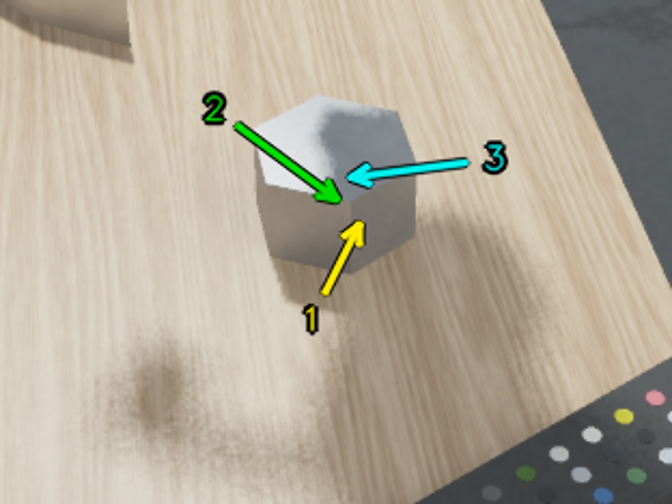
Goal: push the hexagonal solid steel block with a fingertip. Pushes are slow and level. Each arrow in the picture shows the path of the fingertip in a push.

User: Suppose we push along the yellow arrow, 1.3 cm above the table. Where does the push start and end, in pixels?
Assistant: From (325, 292) to (359, 224)

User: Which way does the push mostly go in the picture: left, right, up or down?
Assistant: up

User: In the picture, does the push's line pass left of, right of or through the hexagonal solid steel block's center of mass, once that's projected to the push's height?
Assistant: Right of it

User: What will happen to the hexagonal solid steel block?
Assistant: It slides, and turns counterclockwise by about 20° (seen from above).
